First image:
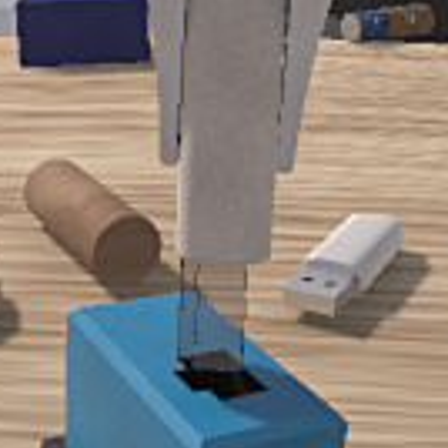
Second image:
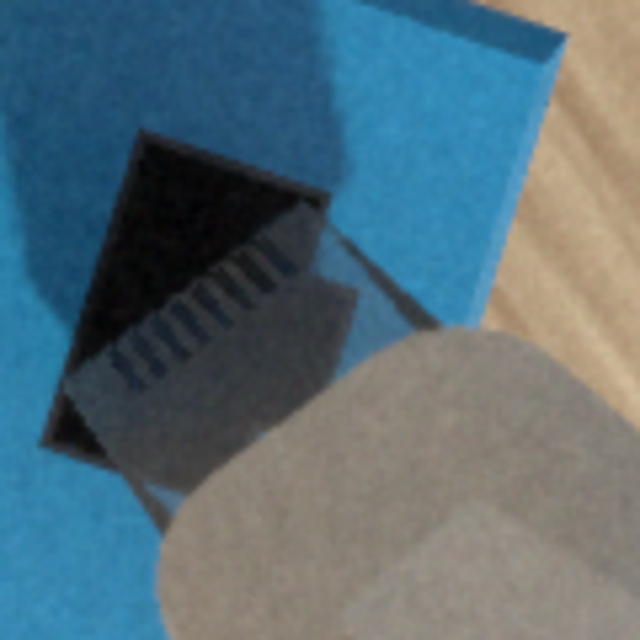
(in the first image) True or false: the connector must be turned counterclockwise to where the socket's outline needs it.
True
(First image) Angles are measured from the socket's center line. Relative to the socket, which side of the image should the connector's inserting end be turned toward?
Left
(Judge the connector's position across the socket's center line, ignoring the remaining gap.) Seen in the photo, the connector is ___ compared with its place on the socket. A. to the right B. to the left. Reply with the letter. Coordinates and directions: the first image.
B
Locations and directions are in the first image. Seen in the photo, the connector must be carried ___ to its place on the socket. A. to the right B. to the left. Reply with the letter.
A
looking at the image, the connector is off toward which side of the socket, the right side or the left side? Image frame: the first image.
the left side
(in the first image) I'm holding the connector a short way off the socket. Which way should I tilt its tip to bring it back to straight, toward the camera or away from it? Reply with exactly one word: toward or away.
away
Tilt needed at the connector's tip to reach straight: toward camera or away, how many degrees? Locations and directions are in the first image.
Away, 8.0°
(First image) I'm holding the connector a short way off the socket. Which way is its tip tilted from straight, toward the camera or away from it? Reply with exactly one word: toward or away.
toward
